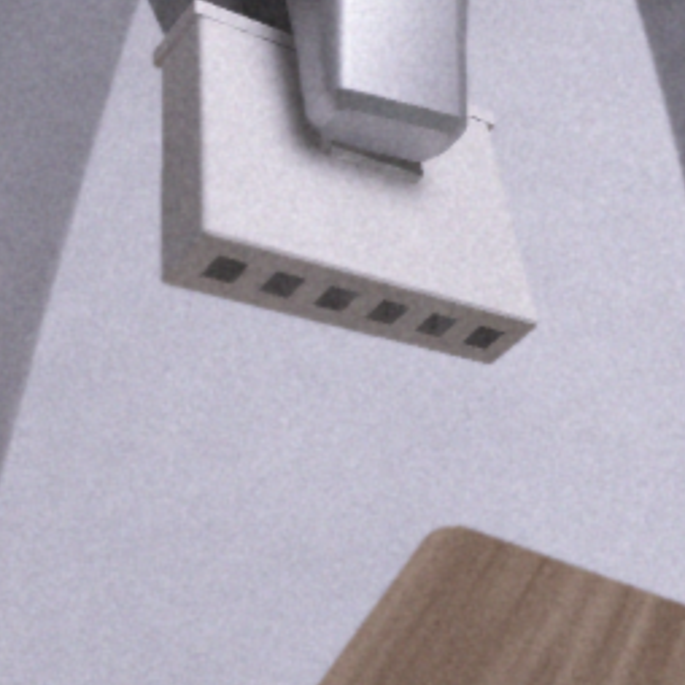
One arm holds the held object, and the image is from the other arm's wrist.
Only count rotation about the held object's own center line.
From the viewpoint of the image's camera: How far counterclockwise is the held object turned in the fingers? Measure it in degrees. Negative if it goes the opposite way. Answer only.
-5.6
